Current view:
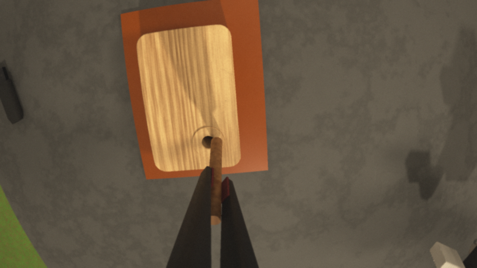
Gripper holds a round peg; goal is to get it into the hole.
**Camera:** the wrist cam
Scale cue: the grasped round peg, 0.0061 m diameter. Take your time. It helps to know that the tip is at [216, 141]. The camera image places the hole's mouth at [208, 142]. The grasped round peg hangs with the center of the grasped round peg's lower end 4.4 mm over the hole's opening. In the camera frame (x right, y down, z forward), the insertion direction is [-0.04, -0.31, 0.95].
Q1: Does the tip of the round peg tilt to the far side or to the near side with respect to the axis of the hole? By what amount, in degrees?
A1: near side, 16 degrees
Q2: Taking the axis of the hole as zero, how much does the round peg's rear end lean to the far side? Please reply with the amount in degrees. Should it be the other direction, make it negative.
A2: 16
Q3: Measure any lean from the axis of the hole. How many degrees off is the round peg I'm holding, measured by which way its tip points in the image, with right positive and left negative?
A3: -2°
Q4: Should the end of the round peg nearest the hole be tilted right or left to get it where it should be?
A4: right
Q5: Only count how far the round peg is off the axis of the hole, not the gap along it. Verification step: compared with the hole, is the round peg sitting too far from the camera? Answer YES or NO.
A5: NO
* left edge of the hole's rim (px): [201, 141]
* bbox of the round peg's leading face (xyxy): [211, 137, 222, 146]
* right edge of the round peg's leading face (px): [222, 142]
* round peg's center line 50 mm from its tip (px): [213, 215]
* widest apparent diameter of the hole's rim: 13 px
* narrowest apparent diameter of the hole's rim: 12 px
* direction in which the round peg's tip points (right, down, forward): [-0.04, -0.57, 0.82]
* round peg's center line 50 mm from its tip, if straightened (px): [212, 187]
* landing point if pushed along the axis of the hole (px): [217, 138]
